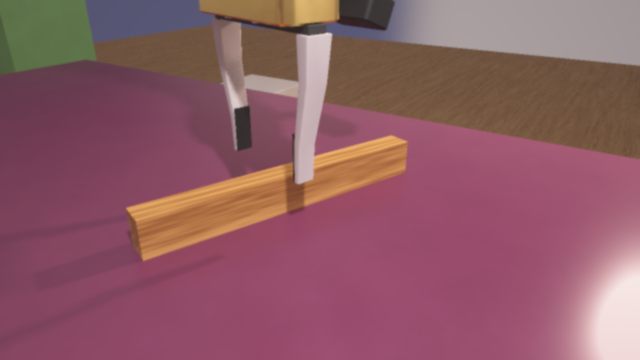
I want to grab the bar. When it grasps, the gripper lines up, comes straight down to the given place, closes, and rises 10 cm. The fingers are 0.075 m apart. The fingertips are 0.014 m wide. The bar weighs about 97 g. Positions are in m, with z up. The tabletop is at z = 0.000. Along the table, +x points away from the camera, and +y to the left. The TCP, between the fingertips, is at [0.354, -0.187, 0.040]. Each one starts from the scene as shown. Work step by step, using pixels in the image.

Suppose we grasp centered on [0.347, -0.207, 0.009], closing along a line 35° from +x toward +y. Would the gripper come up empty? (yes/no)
Open fingertips: [273, 185] and [325, 222]
Their height above the table: 0.009 m
Way in: clear.
The fingers overlap it by 0.021 m from their tips.
Width at the pads: 0.021 m
Once gripped, the pads press on it head-on.
Weight: about 97 g
Center of mass: [288, 187], 0.003 m horizontally from the middle of where it's gripped
The pads can hold that.
Answer: no

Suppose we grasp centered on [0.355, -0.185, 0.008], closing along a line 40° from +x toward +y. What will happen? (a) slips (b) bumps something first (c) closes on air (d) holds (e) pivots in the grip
Open fingertips: [245, 184] and [298, 217]
Their height above the table: 0.008 m
Way in: clear.
The fingers overlap it by 0.023 m from their tips.
Width at the pads: 0.021 m
Once gripped, the pads press on it head-on.
Weight: about 97 g
Center of mass: [288, 187], 0.016 m horizontally from the middle of where it's gripped
The pads can hold that.
Answer: d

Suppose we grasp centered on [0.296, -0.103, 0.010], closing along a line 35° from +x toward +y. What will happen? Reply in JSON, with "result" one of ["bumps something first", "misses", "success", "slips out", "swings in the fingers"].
Open fingertips: [128, 214] and [160, 261]
Their height above the table: 0.010 m
Way in: clear.
The fingers overlap it by 0.020 m from their tips.
Width at the pads: 0.021 m
Once gripped, the pads press on it head-on.
Weight: about 97 g
Center of mass: [288, 187], 0.119 m horizontally from the middle of where it's gripped
The pads can hold that.
Answer: {"result": "success"}

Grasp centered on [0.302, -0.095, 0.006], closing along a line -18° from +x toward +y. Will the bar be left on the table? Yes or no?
Open fingertips: [97, 266] and [166, 211]
Their height above the table: 0.006 m
Way in: clear.
The fingers overlap it by 0.024 m from their tips.
They meet a corner or a slope.
That's too steep for friction to hold.
Answer: Yes

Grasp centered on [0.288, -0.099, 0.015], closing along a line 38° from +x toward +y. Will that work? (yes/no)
Open fingertips: [114, 214] and [151, 262]
Their height above the table: 0.015 m
Way in: clear.
The fingers overlap it by 0.016 m from their tips.
Width at the pads: 0.021 m
Once gripped, the pads press on it head-on.
Weight: about 97 g
Center of mass: [288, 187], 0.122 m horizontally from the middle of where it's gripped
The pads can hold that.
Answer: yes
